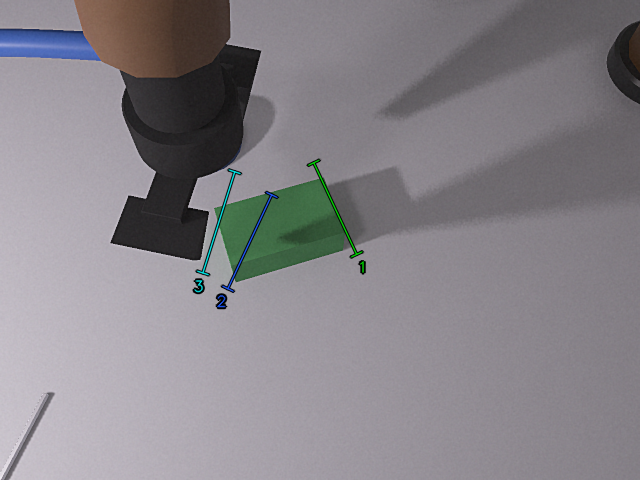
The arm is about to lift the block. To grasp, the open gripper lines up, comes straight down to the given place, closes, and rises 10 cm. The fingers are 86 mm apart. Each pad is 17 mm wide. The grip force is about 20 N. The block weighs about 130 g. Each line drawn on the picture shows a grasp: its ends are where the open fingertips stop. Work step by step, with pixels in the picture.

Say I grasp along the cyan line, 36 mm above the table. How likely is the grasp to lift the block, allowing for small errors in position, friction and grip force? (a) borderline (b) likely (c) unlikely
Open fingertips: [202, 272] and [234, 171]
Way in: clear.
Between the pads: nothing. They close 3 mm short of it.
Answer: c
